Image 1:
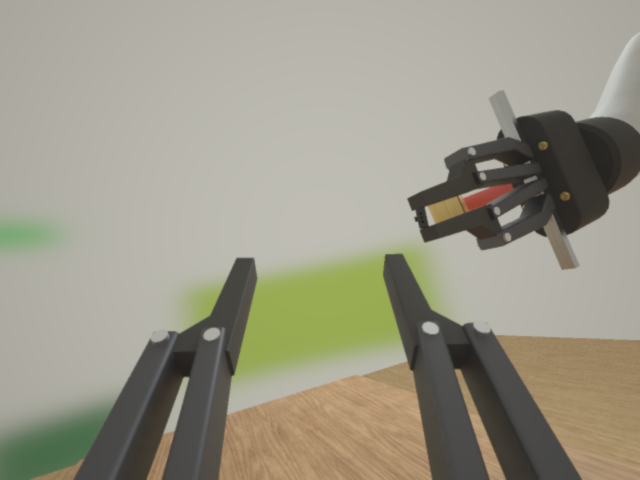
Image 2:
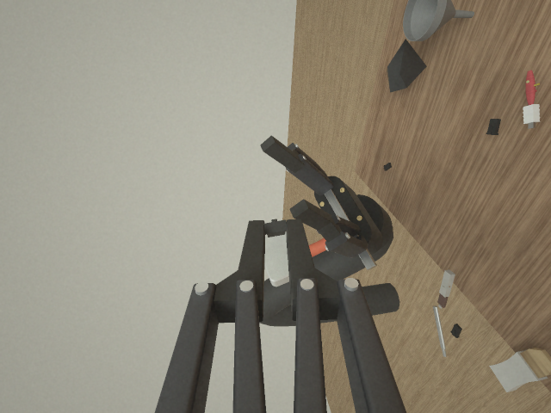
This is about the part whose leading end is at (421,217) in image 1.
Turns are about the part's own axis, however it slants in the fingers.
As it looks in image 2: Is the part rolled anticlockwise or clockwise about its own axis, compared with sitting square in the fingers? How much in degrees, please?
anticlockwise, 9°
